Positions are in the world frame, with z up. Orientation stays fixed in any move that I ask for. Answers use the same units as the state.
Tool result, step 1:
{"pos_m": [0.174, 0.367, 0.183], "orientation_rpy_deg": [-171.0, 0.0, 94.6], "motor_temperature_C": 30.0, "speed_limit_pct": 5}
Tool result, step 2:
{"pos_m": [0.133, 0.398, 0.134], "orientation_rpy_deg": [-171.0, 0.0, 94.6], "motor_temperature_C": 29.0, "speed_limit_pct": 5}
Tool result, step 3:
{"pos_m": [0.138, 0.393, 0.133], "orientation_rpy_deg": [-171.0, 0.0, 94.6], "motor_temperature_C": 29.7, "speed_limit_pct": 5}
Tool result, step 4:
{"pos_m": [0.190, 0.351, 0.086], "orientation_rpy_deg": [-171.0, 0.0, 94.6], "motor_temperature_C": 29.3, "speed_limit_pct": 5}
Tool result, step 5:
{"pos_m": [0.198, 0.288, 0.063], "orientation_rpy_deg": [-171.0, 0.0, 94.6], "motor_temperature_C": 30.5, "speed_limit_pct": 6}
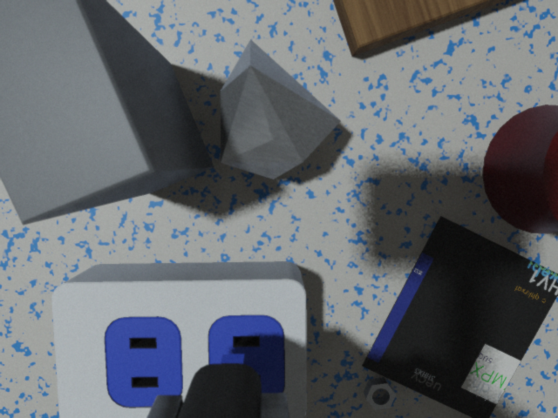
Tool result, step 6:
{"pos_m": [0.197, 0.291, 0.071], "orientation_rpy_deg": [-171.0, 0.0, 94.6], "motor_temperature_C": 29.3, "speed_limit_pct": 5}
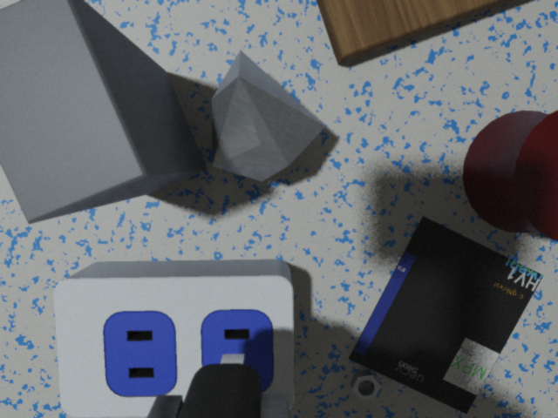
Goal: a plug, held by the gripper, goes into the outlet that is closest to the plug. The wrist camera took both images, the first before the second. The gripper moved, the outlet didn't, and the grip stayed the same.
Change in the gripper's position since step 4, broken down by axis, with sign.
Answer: [0.007, -0.060, -0.015]
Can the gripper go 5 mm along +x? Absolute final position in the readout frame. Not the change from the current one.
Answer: [0.202, 0.291, 0.071]
